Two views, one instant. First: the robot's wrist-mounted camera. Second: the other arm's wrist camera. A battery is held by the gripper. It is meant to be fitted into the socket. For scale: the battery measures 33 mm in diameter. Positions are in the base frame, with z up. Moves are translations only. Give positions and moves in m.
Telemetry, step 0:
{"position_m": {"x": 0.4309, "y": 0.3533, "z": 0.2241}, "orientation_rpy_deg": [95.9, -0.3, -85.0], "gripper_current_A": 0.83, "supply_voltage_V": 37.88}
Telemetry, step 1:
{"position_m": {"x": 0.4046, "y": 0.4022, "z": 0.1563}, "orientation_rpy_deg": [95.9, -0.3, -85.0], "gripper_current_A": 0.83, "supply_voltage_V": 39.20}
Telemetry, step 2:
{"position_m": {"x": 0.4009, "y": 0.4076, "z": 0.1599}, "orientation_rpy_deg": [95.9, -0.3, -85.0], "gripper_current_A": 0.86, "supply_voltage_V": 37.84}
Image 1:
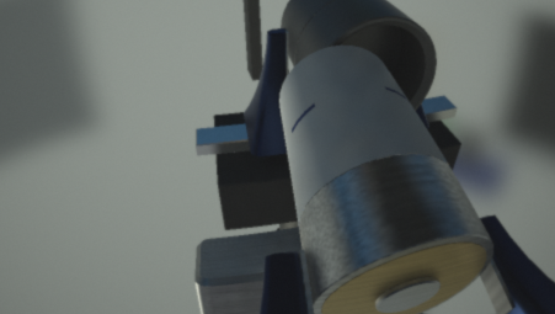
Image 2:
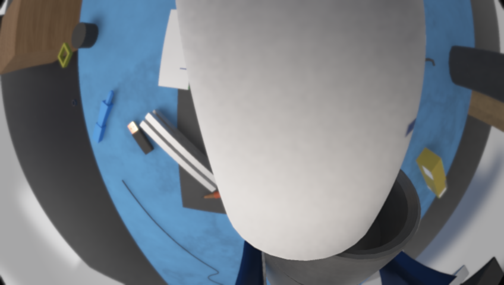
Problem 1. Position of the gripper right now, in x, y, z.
{"x": 0.4009, "y": 0.4076, "z": 0.1599}
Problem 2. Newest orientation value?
[95.9, -0.3, -85.0]
